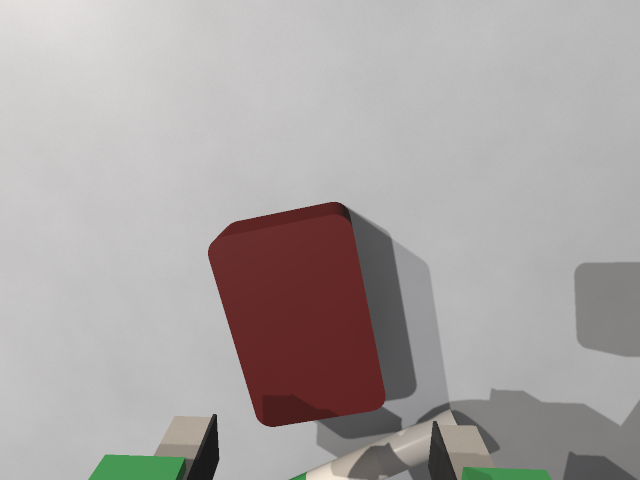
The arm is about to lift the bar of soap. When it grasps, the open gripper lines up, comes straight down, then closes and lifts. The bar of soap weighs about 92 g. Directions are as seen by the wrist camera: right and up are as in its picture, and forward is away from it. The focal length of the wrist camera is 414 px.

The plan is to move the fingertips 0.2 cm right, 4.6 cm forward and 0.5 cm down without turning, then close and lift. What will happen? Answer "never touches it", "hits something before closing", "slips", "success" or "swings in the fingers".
slips

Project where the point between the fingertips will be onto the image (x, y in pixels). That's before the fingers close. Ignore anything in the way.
(327, 401)
